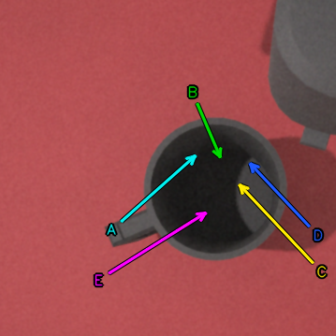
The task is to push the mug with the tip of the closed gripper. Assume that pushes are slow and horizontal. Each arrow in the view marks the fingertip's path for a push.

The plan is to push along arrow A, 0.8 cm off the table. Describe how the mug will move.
It slides, and turns clockwise by about 35° (seen from above).
